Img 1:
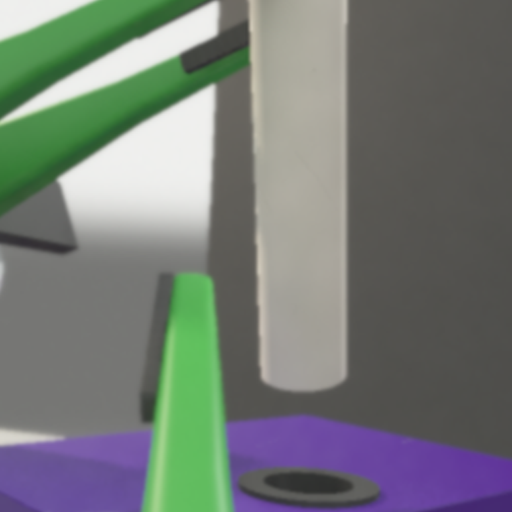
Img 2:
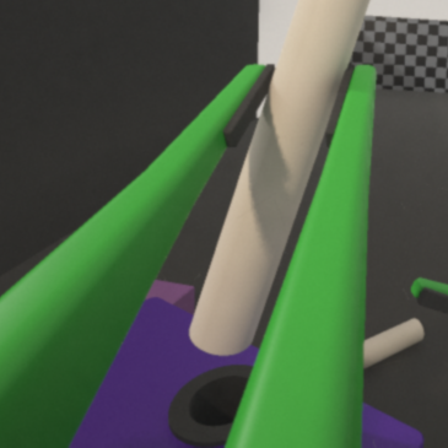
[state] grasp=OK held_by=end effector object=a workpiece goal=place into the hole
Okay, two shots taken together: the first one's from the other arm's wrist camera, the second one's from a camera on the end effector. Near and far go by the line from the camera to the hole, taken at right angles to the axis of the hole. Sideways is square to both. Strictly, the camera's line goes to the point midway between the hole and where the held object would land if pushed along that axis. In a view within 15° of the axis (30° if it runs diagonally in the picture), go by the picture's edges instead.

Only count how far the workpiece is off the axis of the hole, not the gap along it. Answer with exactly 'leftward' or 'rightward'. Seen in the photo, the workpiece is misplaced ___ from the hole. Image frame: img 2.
leftward
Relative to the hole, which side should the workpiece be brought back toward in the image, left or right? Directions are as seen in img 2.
Right
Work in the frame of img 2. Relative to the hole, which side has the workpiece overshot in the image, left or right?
Left
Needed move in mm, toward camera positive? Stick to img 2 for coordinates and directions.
-2 mm
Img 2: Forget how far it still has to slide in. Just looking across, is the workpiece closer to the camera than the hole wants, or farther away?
closer
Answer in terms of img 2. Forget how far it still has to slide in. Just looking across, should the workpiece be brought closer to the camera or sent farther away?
farther away
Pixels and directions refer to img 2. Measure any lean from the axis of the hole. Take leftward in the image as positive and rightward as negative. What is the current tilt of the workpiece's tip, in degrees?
16°
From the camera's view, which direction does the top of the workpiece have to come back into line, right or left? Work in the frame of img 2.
Left
